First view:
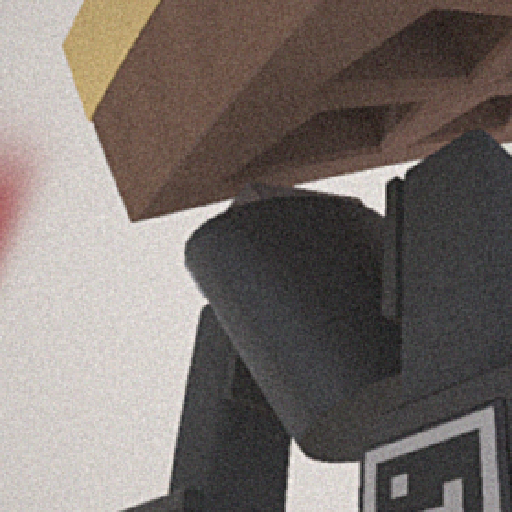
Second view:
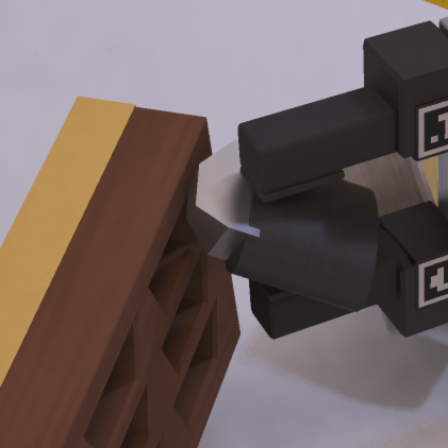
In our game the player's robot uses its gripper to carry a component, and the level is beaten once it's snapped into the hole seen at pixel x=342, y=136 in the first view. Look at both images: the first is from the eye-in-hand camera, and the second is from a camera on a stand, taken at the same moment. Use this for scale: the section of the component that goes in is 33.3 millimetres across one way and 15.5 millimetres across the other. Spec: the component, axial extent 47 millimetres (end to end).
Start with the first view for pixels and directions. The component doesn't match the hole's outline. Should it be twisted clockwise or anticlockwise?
anticlockwise

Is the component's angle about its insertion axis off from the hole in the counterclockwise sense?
No.

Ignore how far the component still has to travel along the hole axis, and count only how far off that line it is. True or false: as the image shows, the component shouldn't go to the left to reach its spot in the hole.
True

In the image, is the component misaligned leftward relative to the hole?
Yes

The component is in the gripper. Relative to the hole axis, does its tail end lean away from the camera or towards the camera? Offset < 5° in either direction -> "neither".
towards

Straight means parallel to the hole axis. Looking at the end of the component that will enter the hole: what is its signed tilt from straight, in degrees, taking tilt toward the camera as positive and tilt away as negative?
-27.9°

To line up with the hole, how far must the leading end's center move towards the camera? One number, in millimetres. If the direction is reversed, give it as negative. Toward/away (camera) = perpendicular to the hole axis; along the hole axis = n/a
5

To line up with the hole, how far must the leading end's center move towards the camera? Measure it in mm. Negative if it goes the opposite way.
5
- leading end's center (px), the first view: (266, 201)
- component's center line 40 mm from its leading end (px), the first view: (397, 372)
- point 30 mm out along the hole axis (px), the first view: (424, 299)
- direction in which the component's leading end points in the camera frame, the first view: [-0.57, -0.65, 0.50]
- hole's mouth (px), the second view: (177, 255)
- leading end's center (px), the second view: (192, 194)
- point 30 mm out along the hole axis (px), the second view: (290, 273)
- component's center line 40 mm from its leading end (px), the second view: (337, 240)
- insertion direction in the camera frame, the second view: [-0.98, -0.15, 0.16]
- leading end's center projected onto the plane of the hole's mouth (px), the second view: (180, 192)
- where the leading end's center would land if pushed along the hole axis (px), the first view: (259, 186)

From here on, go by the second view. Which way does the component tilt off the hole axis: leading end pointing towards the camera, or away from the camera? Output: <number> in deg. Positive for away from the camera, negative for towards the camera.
-28.5

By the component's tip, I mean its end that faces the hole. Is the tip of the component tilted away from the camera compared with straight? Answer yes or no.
no
